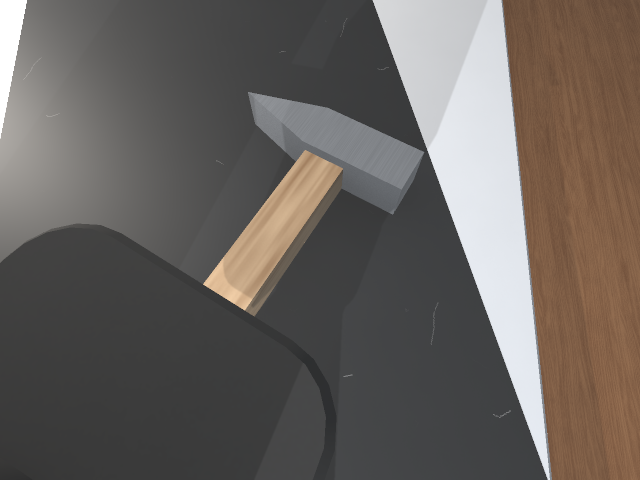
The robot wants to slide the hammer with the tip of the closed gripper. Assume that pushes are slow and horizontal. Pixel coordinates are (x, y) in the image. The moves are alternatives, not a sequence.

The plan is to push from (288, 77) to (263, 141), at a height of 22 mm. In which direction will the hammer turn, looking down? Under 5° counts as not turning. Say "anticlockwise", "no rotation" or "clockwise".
anticlockwise

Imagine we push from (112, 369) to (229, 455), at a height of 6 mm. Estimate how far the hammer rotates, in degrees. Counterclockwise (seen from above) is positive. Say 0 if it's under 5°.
21
